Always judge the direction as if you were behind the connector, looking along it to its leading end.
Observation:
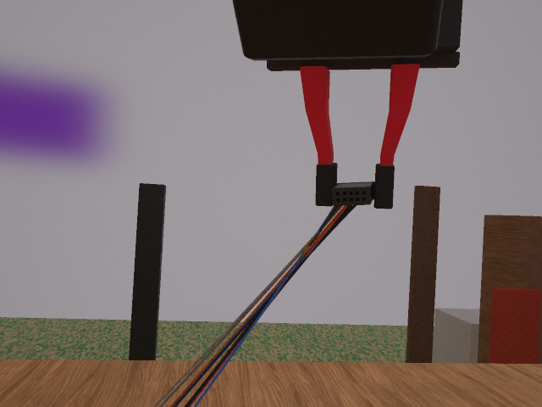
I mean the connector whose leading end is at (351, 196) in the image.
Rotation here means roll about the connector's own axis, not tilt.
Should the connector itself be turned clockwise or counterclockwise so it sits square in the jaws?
counterclockwise
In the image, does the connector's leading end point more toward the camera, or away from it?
toward
